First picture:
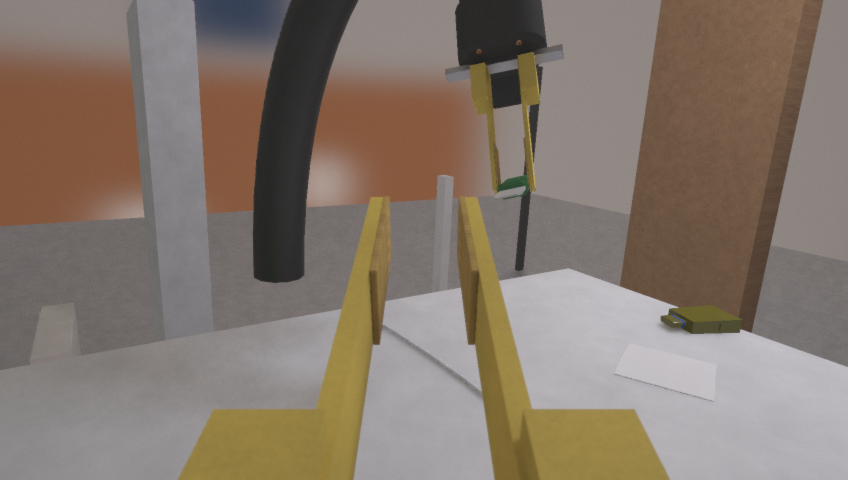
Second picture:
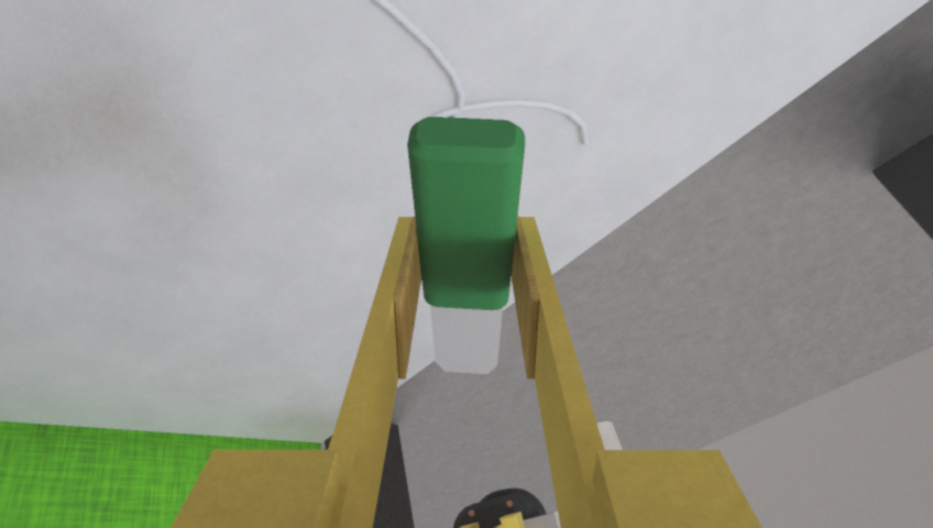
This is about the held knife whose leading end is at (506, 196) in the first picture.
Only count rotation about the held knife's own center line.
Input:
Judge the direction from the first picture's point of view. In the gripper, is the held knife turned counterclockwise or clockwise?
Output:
Counterclockwise

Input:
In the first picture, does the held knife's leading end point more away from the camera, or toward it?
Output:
Toward

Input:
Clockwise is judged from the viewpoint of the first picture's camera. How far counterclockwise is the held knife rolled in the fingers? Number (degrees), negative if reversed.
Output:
4

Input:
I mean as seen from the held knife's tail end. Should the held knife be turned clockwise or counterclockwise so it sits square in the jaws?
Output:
Counterclockwise
